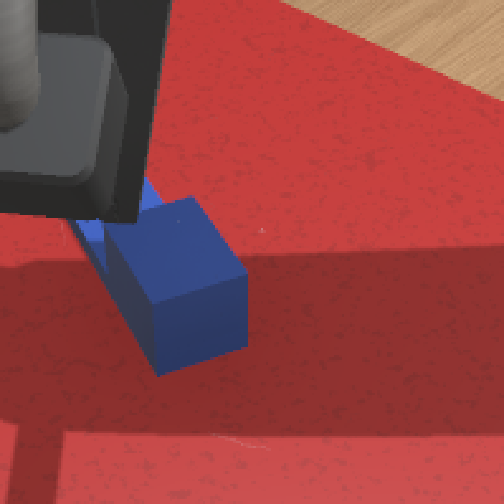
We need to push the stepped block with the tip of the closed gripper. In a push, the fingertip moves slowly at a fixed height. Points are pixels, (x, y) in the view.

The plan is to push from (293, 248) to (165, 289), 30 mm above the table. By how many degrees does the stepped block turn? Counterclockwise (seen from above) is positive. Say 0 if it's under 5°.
-30
